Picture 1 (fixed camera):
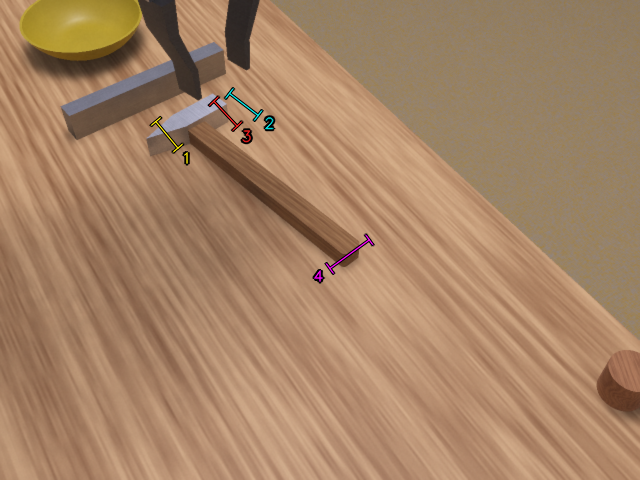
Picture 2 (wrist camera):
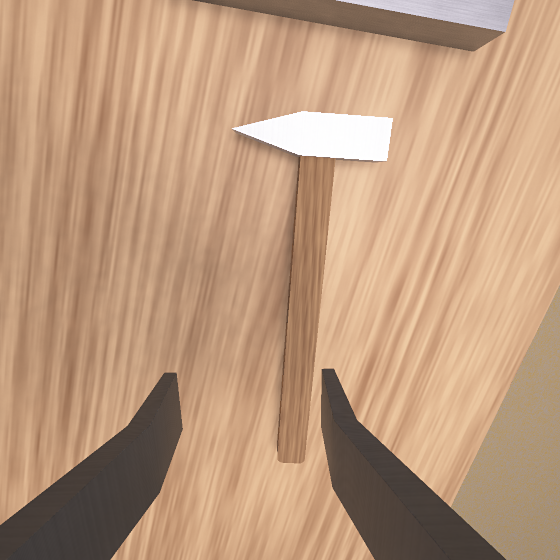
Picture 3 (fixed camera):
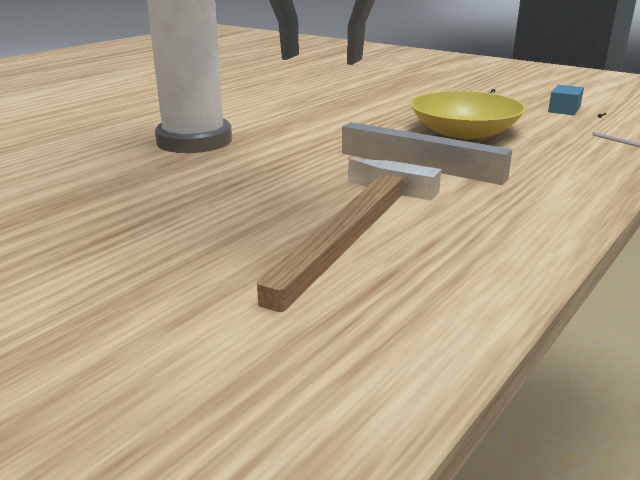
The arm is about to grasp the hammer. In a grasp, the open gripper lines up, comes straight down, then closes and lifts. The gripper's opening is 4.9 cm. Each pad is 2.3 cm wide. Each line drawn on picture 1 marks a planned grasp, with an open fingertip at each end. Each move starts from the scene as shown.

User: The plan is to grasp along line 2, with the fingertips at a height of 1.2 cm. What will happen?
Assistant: The fingers miss it, and close on air.

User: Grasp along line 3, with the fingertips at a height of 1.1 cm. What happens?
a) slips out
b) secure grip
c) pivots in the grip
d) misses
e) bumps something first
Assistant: b

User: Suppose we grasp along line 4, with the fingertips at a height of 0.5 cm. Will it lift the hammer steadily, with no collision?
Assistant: No
